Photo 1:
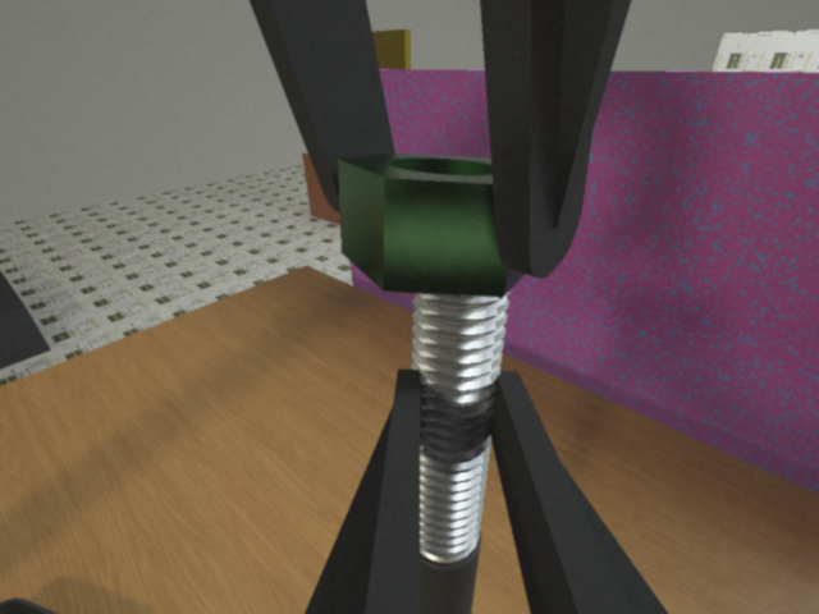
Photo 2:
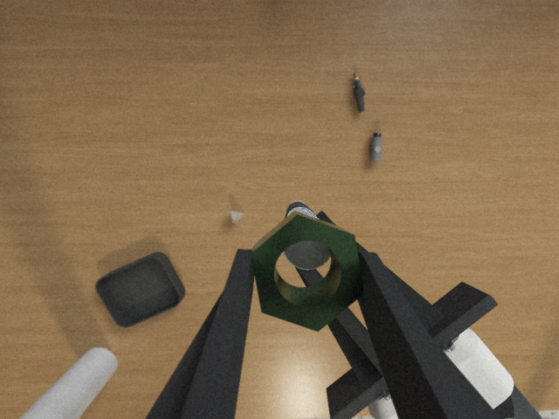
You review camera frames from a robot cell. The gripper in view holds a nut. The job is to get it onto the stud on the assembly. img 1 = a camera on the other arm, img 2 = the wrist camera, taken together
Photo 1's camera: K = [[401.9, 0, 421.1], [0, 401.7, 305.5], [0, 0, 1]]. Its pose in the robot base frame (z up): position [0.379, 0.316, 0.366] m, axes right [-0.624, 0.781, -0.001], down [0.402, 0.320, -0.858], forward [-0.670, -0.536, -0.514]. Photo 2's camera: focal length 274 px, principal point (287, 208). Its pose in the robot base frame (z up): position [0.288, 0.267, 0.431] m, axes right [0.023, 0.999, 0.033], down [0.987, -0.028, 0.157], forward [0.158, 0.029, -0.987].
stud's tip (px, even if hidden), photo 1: (463, 259)
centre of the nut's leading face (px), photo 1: (439, 259)
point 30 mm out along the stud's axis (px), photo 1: (475, 87)
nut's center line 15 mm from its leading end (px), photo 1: (445, 177)
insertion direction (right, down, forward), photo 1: [-0.03, 0.91, 0.42]
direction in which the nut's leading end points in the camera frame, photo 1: [-0.06, 0.89, 0.45]
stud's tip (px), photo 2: (307, 244)
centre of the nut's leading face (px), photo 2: (303, 260)
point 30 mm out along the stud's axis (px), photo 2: (314, 266)
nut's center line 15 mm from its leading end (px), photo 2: (307, 272)
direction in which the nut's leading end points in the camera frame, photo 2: [-0.03, -0.06, 1.00]
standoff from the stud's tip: 0.9 mm
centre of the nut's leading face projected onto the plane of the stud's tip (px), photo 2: (303, 259)
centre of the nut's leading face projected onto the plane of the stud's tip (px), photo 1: (439, 264)

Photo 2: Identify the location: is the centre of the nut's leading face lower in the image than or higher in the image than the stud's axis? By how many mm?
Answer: lower, 5.5 mm

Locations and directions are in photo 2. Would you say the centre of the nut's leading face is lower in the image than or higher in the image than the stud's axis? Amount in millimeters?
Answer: lower, 5.5 mm

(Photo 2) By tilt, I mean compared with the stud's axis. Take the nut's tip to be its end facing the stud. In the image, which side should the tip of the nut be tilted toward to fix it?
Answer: Right

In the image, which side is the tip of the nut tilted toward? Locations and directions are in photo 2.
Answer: Left
